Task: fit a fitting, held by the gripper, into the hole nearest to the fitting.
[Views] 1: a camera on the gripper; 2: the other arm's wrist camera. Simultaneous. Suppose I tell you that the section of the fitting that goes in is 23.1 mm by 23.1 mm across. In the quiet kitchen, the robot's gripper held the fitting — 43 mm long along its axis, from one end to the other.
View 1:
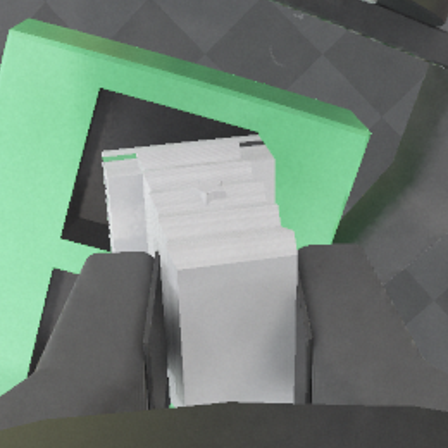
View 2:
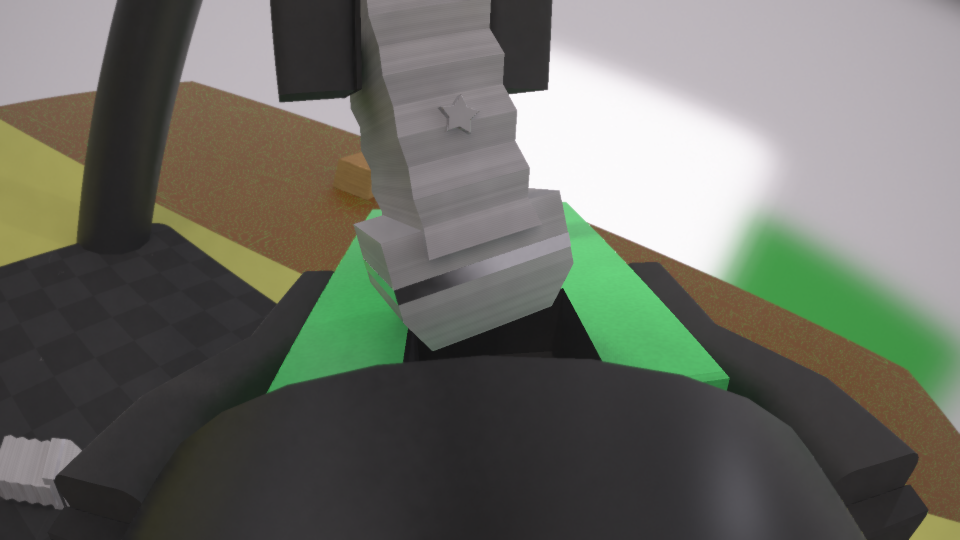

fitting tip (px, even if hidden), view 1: (178, 197)
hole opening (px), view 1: (157, 186)
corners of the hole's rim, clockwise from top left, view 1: (99, 87), (259, 132), (211, 279), (60, 238)
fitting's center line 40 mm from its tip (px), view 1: (233, 340)
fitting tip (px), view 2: (470, 310)
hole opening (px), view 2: (495, 326)
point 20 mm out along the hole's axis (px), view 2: (492, 192)
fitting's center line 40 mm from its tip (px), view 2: (403, 34)
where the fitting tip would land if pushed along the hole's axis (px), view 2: (471, 327)
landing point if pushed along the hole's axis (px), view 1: (178, 192)
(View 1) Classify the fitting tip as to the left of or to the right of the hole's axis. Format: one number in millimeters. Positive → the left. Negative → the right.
-3
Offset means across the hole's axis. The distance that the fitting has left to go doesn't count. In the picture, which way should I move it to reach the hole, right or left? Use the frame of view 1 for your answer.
left
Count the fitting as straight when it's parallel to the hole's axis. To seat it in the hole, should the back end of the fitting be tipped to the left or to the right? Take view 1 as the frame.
left
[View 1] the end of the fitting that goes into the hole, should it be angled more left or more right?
right
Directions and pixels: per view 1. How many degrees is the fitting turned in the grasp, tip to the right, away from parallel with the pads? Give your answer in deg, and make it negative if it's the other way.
-11
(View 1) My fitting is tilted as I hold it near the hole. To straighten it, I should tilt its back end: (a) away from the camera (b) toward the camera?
b
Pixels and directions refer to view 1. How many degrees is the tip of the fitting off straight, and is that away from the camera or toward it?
7°, toward the camera
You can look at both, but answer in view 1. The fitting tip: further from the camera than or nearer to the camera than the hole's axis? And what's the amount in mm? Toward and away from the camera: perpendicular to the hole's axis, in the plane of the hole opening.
further, 1 mm
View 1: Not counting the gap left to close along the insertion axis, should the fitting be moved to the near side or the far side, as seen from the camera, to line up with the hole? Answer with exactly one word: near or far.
near
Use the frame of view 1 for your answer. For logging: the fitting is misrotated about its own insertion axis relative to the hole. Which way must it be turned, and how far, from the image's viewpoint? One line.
clockwise 20 degrees
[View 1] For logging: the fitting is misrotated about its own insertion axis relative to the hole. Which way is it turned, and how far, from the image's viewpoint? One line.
counterclockwise 20 degrees
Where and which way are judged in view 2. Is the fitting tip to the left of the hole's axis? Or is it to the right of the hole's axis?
left
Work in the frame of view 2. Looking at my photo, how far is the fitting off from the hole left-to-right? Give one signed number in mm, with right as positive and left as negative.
-4 mm
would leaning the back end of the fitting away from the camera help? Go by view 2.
no
